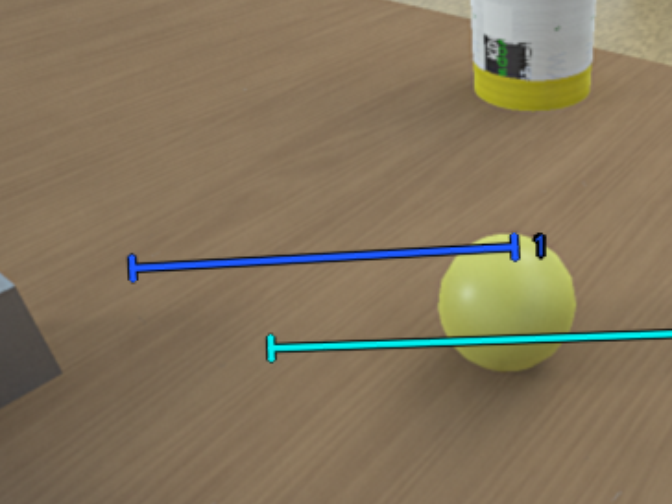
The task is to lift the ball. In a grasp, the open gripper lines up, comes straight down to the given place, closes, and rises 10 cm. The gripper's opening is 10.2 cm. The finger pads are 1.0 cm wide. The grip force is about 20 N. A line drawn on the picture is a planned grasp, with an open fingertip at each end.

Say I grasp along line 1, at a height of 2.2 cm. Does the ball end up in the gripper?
No.
